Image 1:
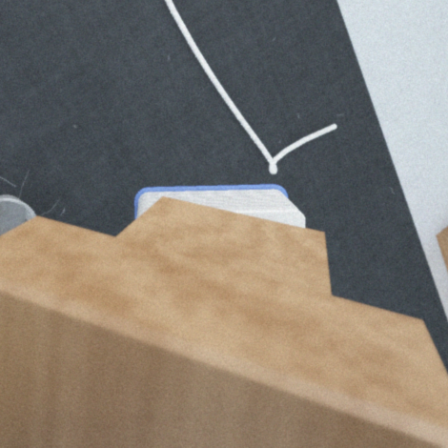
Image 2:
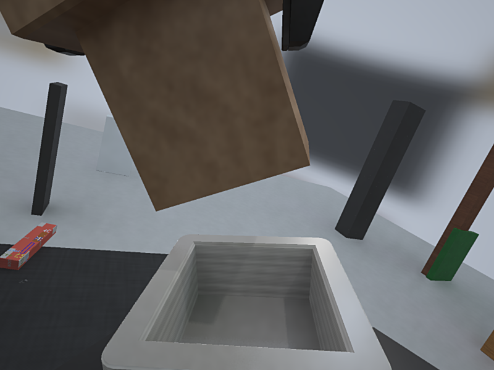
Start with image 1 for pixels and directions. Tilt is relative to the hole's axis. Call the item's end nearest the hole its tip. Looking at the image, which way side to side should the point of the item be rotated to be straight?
Left
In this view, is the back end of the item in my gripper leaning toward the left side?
Yes
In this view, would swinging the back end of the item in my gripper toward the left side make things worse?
Yes
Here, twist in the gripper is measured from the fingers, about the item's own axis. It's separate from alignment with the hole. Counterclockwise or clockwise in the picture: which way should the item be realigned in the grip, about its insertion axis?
counterclockwise
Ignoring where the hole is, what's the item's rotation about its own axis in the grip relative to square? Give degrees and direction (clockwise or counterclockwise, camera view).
7.2° clockwise
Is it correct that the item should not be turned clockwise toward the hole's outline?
Yes
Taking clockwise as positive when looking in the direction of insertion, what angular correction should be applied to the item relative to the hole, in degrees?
-8.0°
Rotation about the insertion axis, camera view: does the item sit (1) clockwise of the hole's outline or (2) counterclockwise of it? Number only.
1
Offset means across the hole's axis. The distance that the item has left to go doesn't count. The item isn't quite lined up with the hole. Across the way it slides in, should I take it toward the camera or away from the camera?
away
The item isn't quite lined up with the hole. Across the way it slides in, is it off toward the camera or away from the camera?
toward
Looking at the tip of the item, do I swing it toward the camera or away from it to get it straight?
Toward
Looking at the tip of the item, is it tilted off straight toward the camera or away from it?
Away
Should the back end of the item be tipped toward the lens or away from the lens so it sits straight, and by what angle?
Away from the lens, 7.3°
